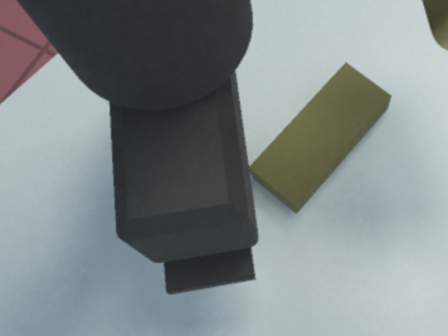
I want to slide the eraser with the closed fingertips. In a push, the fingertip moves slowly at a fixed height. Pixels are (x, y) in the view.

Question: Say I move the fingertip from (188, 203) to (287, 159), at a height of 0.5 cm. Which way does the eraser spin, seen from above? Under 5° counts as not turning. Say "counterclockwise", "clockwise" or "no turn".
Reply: no turn
